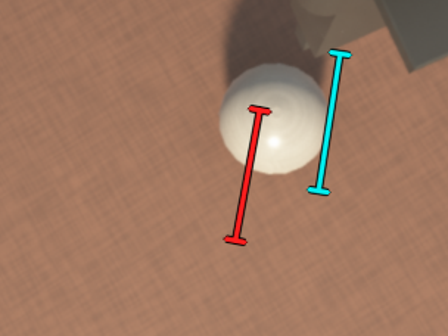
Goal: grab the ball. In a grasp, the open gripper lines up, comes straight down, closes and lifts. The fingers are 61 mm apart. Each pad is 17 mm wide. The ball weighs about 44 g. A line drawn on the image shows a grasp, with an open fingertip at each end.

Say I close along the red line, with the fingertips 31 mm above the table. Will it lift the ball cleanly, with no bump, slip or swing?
No
